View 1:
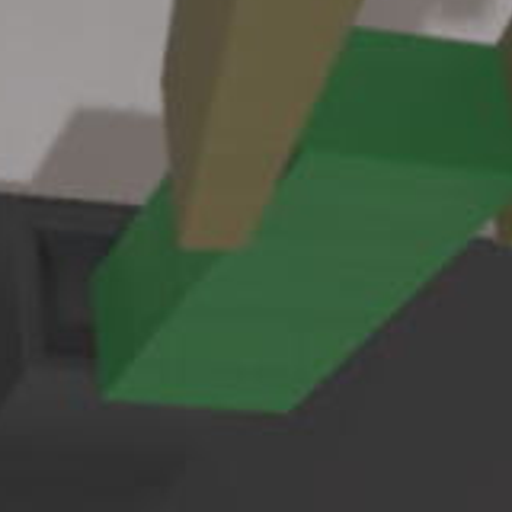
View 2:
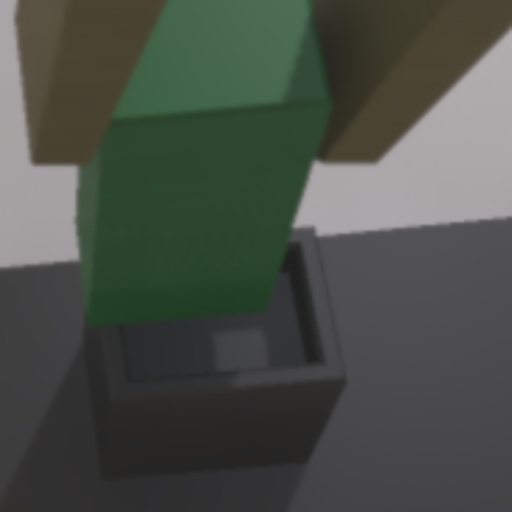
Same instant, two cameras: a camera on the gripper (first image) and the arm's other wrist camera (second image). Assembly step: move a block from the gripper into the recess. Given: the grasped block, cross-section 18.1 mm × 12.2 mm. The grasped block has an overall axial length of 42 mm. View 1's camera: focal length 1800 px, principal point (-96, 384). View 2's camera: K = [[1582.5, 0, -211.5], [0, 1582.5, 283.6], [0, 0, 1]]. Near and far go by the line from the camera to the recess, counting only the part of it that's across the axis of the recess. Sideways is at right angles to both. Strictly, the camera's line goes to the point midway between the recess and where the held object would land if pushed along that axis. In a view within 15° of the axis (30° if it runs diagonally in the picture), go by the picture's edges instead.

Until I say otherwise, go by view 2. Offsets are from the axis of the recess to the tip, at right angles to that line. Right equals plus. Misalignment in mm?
-5.6 mm

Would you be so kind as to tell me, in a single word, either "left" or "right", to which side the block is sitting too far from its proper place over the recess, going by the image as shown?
left

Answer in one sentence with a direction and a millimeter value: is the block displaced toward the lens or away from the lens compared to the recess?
It is displaced 3.8 mm away from the lens.
